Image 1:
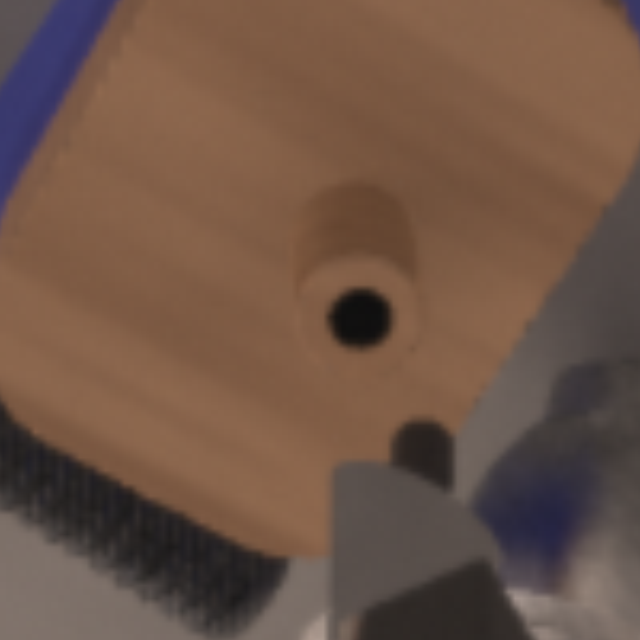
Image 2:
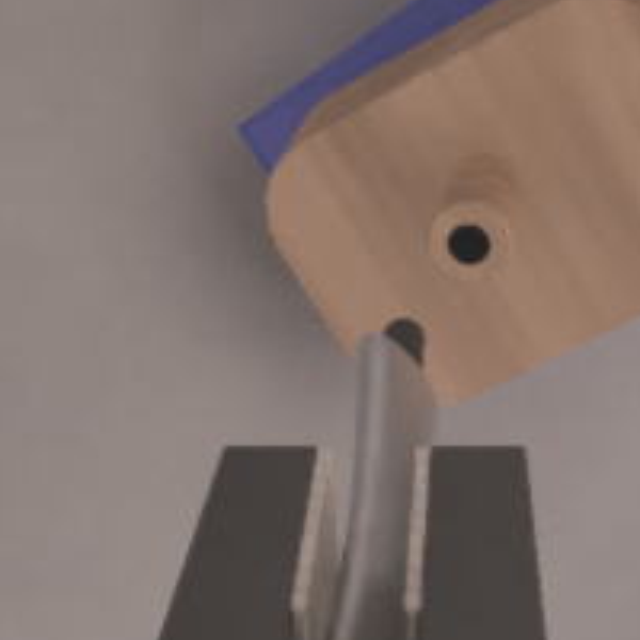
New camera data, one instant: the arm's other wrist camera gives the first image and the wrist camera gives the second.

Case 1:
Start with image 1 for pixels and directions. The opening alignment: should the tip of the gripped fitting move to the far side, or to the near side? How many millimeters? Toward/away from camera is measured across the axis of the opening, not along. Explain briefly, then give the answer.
Image 1: tip at (423, 446), opening at (360, 319)
Image 2: tip at (403, 337), opening at (468, 244)
Let g be the gap along the axis, d the offset away from image 1's camera, and s the offset to the right in image 1
s ≈ 3.2 mm
In image 1 it looks 8.2 mm out along the axis: 0.37 g + 0.93 d - 0.02 s = 8.2
In image 2 it looks 10.2 mm out along the axis: 0.39 g - 0.92 d - 0.08 s = 10.2
Solving: g = 24.6 mm, d = -0.9 mm
Answer: 0.9 mm to the far side
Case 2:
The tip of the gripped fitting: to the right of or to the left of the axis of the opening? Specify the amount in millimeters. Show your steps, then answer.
Tip at (423, 446), opening at (360, 319)
Gap along the axis ≈ 24.9 mm
Pushed straight in, it lands at (403, 302)
Its miss has a component of 44.6 px right
Scale that way ≈ 14.11 px/mm
Offset = 44.6 / 14.11 = 3.2 mm
Answer: 3.2 mm right
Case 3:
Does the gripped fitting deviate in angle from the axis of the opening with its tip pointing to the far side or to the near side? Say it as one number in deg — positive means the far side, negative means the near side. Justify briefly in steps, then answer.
Tip at (423, 446)
10 mm back along its center line: (415, 519)
If it were straight, that would be at (432, 514)
The difference has a component of 3.0 px to the far side
At about 15.1 px/mm, that's 3.0 / 15.1 = 0.2 mm
Its rear end leans asin(0.2 / 10) = 1° that way, so its tip points to the near side
Answer: -1
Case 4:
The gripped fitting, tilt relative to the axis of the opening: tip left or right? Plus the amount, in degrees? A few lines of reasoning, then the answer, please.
Tip at (423, 446)
10 mm back along its center line: (415, 519)
If it were straight, that would be at (432, 514)
The difference has a component of 17.3 px left
At about 16.59 px/mm, that's 17.3 / 16.59 = 1.0 mm
Its rear end leans asin(1.0 / 10) = 6° that way, so its tip points right
Answer: 6 degrees right
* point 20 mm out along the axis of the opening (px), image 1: (372, 433)
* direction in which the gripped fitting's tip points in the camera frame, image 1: [0.00, -0.57, 0.82]
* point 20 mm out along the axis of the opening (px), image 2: (444, 321)
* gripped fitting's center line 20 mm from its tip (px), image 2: (393, 438)
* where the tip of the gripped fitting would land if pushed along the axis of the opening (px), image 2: (438, 239)
